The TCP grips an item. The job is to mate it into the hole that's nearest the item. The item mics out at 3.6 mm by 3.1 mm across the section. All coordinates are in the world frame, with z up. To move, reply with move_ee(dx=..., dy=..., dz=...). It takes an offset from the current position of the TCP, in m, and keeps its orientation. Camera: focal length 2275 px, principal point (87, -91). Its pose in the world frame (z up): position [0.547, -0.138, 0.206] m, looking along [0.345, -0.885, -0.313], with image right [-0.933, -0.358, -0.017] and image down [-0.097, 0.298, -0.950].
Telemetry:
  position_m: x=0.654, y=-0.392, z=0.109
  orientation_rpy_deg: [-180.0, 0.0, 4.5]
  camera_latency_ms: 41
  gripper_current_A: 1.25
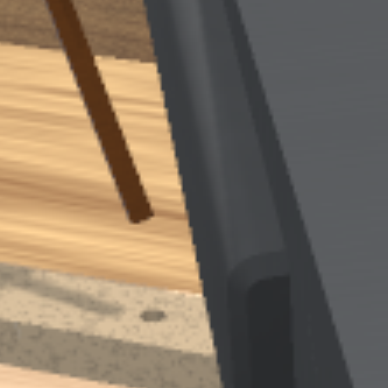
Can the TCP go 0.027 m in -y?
move_ee(dx=0.000, dy=-0.027, dz=0.000)
